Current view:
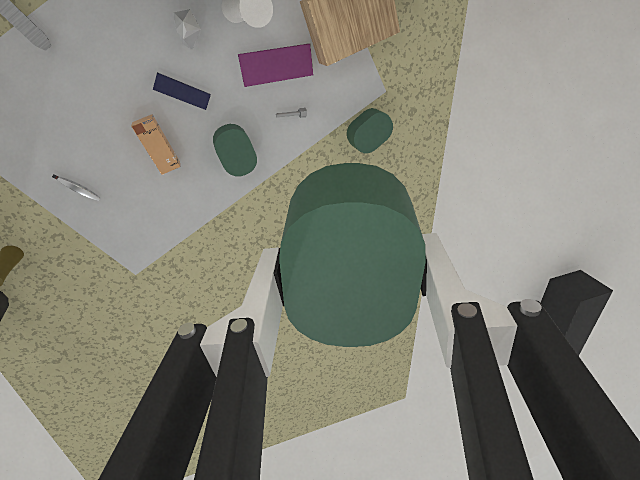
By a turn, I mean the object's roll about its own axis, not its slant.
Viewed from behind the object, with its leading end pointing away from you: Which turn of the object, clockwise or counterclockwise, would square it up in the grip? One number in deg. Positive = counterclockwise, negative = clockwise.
7
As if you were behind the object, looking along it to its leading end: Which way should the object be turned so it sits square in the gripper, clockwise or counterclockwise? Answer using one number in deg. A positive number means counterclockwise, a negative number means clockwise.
7
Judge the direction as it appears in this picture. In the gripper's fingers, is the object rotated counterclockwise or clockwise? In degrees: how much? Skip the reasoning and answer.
Clockwise, 7°
